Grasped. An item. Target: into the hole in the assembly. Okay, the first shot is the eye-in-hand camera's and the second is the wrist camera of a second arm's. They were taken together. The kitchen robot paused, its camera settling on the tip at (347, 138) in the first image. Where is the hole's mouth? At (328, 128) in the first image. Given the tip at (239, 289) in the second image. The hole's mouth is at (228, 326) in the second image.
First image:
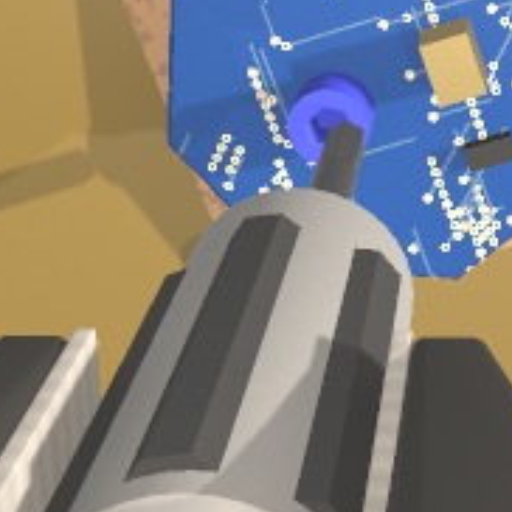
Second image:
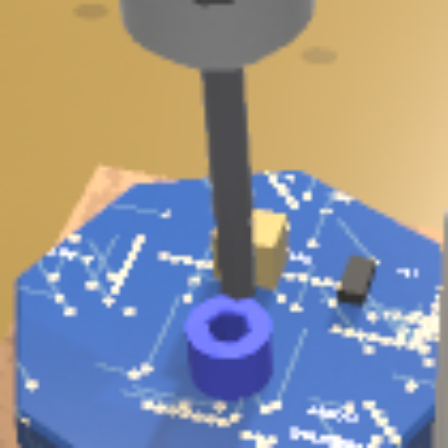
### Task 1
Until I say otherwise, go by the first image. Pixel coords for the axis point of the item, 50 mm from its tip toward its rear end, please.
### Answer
(266, 402)
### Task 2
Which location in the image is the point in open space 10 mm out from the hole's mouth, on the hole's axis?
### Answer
(315, 166)
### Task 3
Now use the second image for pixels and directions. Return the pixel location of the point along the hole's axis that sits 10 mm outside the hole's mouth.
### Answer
(223, 249)
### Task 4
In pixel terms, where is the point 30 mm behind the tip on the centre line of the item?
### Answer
(220, 41)
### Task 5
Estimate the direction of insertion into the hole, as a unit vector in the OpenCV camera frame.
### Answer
[0.07, 0.86, 0.50]
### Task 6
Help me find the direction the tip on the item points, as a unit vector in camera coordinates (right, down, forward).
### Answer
[0.08, 0.86, 0.50]
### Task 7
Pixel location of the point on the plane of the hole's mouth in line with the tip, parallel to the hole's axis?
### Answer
(240, 311)
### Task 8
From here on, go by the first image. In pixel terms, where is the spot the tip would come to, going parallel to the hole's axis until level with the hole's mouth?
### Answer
(350, 127)
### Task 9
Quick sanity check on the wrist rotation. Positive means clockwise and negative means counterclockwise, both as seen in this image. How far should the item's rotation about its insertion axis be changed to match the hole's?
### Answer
-18°
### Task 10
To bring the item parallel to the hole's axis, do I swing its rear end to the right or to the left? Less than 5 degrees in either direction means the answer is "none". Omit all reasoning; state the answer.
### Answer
none
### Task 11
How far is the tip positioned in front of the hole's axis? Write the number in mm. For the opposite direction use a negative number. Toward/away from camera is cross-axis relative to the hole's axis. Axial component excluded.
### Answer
0.8
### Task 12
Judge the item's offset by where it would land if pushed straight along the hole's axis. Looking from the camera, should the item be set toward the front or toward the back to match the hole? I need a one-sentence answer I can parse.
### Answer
It should be set toward the back.
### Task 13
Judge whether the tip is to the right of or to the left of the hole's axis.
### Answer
right
